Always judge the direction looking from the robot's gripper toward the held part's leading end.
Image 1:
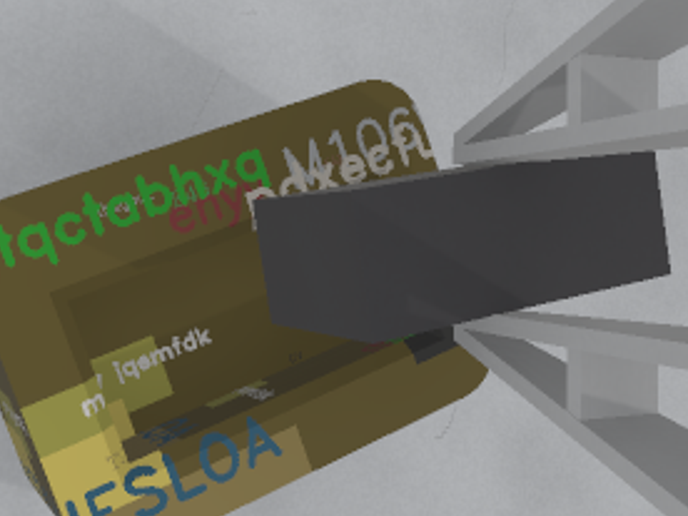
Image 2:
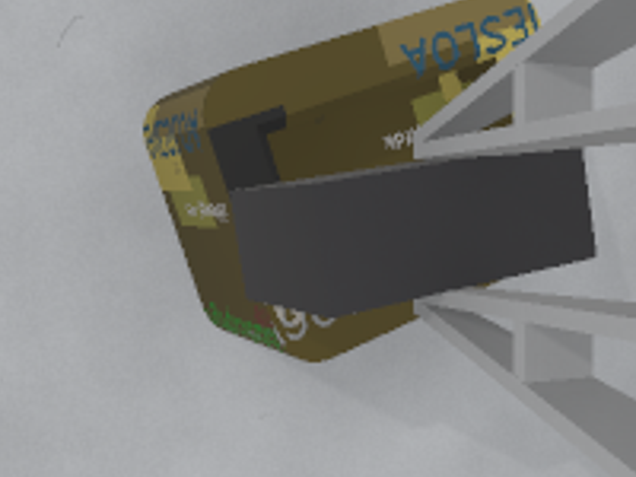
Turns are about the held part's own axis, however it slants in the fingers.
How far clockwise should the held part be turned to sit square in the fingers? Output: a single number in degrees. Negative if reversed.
+10
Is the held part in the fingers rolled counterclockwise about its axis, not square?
yes
